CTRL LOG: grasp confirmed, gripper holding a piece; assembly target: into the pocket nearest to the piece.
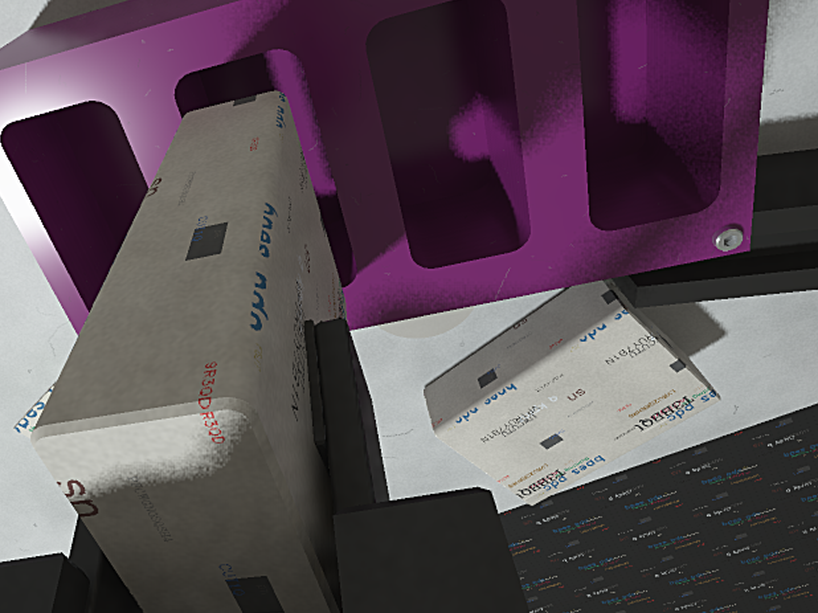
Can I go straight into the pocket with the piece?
No. Tilt the piece's rear end 2° right, pivoting on its leading end. Shift the piece 3 mm toward the camera. Then push it straight in.
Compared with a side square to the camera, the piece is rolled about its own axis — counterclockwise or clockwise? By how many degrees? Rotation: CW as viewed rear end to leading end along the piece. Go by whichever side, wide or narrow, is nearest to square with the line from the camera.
Counterclockwise, 21°
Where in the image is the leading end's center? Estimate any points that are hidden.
(270,217)
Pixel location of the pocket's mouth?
(272,189)
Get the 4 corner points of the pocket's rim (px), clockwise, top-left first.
(167,78), (296,43), (361,284), (252,307)
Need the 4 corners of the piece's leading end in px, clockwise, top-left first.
(183,115), (282,91), (344,304), (260,319)
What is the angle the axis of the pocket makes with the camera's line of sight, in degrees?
29°
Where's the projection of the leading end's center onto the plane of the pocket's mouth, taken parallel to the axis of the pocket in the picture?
(270,201)
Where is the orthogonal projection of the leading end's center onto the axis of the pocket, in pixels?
(271,205)
